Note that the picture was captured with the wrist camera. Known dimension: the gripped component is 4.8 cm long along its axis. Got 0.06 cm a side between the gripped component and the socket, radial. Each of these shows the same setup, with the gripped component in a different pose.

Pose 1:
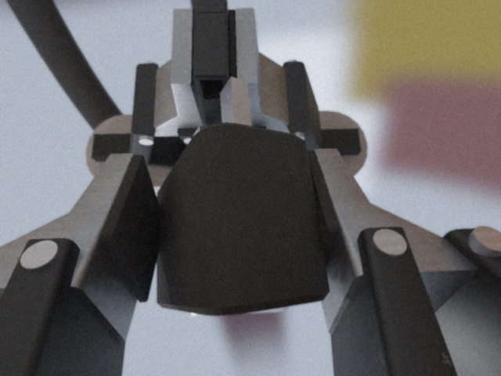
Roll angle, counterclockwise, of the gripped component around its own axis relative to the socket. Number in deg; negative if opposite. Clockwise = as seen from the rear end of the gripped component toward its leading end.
-26
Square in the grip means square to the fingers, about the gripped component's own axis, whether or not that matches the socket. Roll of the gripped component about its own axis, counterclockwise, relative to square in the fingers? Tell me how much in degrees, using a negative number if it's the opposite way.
-26
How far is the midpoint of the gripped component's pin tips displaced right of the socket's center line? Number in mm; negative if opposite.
-0.3
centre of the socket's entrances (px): (217, 114)

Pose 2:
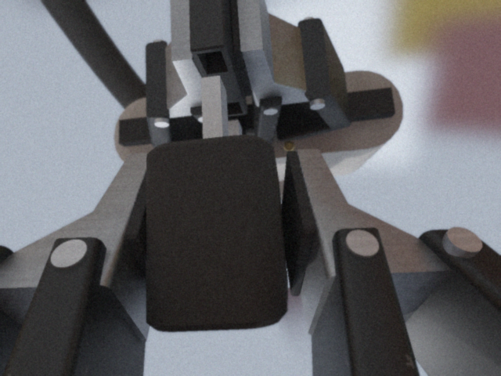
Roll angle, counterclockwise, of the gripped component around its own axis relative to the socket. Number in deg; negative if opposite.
0
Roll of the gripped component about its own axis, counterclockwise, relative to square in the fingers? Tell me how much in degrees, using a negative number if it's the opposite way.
9
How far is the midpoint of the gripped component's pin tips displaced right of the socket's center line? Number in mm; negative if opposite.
-0.1
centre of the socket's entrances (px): (224, 89)

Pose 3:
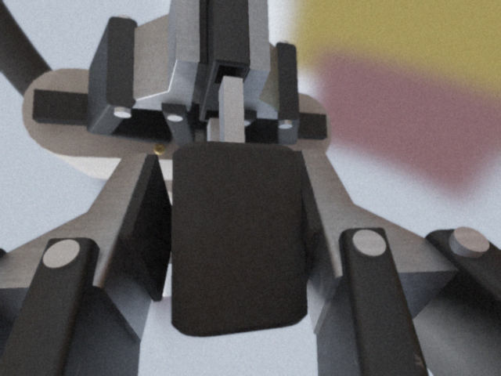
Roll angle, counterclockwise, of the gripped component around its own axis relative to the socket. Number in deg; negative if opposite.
0
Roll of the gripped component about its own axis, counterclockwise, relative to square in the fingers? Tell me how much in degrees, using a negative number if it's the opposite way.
-14
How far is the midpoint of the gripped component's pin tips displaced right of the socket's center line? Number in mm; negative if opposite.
0.4
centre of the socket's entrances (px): (220, 98)

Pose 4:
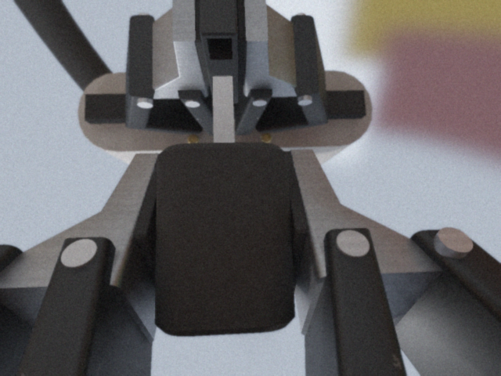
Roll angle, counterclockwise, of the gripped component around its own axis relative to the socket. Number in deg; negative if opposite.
0
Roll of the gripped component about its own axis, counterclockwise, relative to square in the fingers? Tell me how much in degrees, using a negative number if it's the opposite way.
-1
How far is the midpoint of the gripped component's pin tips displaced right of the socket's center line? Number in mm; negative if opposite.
0.5
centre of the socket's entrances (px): (223, 76)

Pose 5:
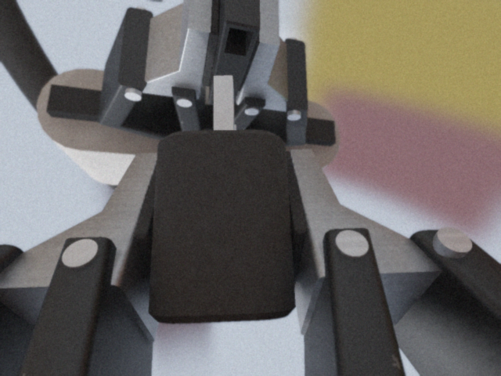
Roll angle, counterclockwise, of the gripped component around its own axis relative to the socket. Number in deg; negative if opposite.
13
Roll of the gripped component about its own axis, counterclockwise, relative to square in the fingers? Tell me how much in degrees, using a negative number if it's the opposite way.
0
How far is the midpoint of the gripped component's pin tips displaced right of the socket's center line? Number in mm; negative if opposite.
-0.5
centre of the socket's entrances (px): (229, 74)

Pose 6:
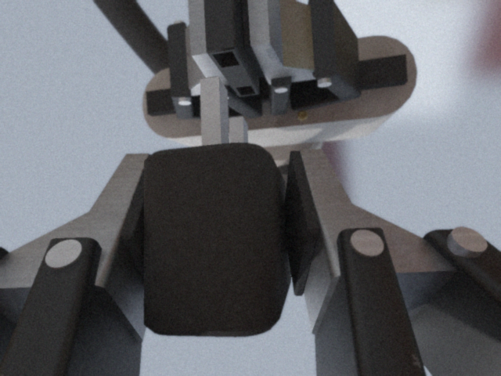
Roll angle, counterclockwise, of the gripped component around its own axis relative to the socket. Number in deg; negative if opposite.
-1
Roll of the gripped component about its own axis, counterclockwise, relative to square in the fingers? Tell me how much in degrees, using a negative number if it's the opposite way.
12
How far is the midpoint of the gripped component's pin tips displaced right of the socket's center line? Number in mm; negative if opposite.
-2.9
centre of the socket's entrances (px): (237, 77)

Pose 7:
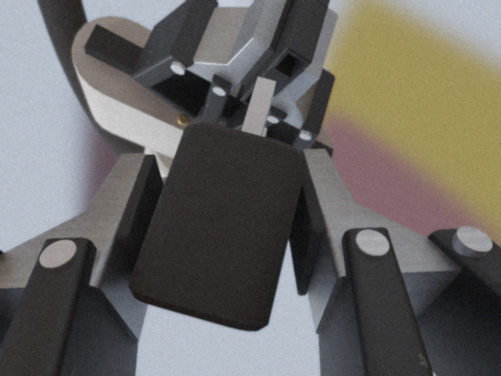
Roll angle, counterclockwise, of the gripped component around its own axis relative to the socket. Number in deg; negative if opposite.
22
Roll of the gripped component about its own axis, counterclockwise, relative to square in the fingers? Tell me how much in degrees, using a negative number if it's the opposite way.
-1
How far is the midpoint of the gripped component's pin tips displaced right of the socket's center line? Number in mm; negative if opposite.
0.2
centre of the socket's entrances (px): (270, 85)

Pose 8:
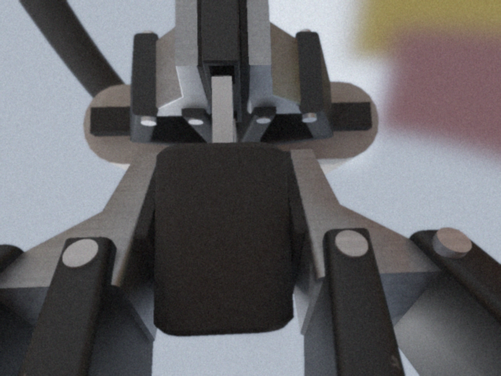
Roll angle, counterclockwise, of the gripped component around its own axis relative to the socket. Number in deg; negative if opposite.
0
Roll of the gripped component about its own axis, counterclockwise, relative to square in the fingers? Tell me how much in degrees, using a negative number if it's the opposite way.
0
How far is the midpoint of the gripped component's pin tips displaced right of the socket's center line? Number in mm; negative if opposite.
0.0
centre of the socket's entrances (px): (225, 98)
